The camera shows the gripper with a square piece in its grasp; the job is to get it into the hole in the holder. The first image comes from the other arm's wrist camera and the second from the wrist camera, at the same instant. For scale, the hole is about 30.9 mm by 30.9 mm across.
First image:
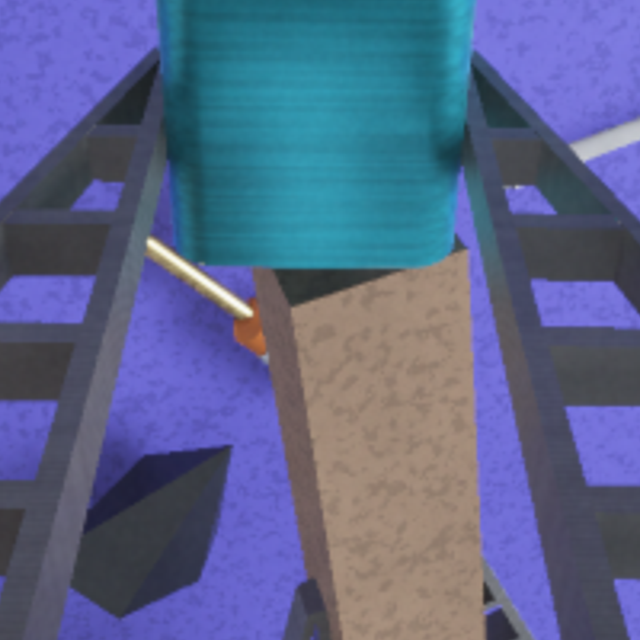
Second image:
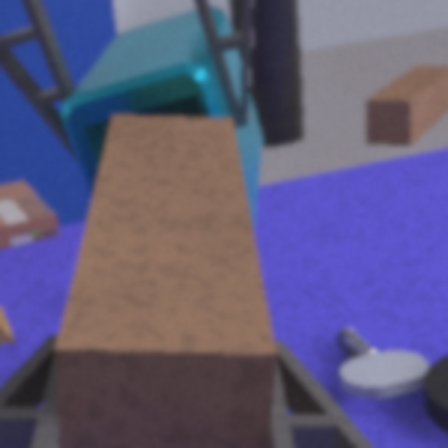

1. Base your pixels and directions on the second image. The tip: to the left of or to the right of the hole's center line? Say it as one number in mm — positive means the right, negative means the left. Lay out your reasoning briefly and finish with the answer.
Tip at (171, 174), hole at (158, 166)
Gap along the axis ≈ 8.8 mm
Pushed straight in, it lands at (175, 161)
Its miss has a component of 14.7 px to the right
Scale that way ≈ 3.84 px/mm
Offset = 14.7 / 3.84 = 3.8 mm
Final answer: 3.8

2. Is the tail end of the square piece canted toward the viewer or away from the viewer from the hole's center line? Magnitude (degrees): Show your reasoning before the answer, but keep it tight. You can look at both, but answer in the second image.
If it were straight, the square piece would be seen about 22° from end-on
It's seen about 19° from end-on
Its tail end leans 22 - 19 = 3° toward the viewer, so its tip points away from the viewer
Final answer: Toward, 3 degrees

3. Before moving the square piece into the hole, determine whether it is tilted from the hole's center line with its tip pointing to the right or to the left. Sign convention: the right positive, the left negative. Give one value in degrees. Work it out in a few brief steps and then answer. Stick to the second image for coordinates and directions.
Tip at (171, 174)
50 mm back along its center line: (168, 256)
If it were straight, that would be at (141, 262)
The difference has a component of 23.5 px to the right
At about 4.95 px/mm, that's 23.5 / 4.95 = 4.7 mm
Its tail end leans asin(4.7 / 50) = 5° that way, so its tip points to the left
Final answer: -5

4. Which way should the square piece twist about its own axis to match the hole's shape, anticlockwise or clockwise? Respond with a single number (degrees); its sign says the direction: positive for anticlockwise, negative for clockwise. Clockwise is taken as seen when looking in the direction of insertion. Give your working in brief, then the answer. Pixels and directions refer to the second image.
Across its tip, its midline runs from (113, 172) to (229, 175)
Matched to the hole, that would run from (116, 190) to (227, 156)
So it's rolled about 20° clockwise
Final answer: 20

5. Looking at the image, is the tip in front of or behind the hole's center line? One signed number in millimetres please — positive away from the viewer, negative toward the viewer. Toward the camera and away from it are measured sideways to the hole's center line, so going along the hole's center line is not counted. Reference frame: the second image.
-2.8

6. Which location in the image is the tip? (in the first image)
(347, 222)

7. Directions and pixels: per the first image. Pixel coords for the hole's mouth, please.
(318, 178)

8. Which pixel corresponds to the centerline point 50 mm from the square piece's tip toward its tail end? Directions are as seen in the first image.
(371, 433)

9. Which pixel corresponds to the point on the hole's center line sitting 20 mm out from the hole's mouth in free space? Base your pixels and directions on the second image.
(147, 195)

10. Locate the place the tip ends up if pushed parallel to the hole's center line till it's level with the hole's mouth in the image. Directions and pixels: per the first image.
(348, 179)

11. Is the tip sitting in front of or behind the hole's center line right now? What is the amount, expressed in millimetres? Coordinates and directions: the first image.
Behind, 0.1 mm

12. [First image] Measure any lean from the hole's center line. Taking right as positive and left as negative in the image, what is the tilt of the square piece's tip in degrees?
-7°

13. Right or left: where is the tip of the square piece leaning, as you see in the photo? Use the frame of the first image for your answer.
left
